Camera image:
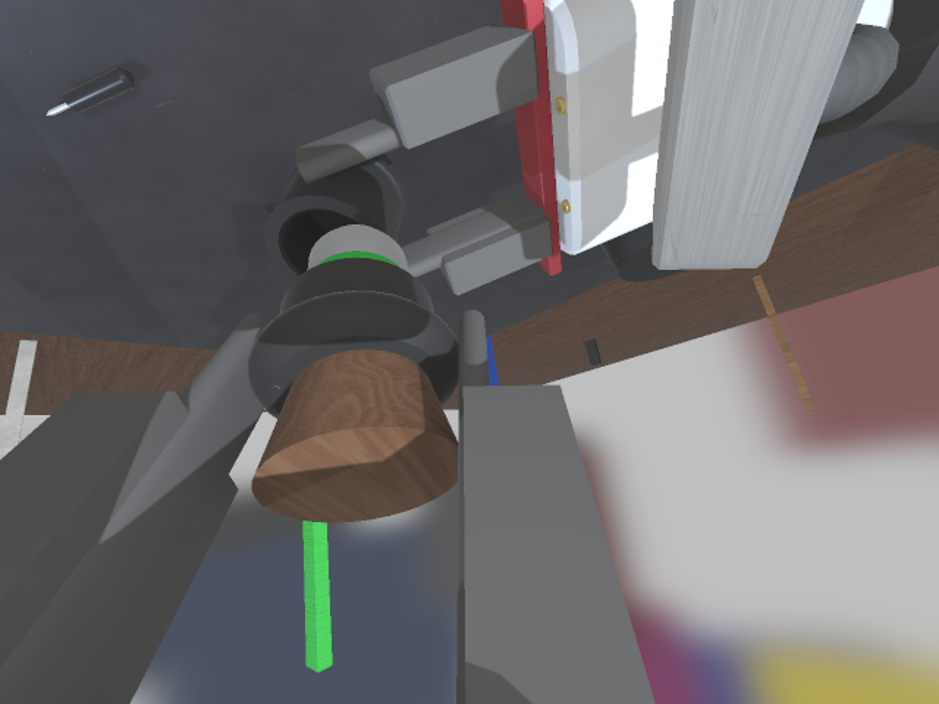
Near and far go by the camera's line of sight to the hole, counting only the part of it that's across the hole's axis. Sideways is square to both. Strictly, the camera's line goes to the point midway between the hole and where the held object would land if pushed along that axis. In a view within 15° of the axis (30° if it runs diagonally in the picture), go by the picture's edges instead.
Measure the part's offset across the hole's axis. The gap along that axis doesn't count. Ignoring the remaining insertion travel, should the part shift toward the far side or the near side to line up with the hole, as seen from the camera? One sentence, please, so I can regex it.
It should shift toward the far side.
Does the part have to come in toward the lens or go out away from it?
out
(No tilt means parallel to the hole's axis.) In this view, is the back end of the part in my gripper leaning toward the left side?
No
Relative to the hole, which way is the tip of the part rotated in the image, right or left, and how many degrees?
Left, 9 degrees
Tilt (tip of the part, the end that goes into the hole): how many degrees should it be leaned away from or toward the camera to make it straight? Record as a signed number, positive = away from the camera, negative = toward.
-5°
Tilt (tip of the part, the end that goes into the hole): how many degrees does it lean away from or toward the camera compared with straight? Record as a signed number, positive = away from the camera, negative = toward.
5°
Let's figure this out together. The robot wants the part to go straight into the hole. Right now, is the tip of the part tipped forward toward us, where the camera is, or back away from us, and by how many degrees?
Back away from us, 5 degrees.
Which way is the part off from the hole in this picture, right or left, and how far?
Right, 8.6 mm
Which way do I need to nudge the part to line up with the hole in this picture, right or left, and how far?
Left, 8.6 mm
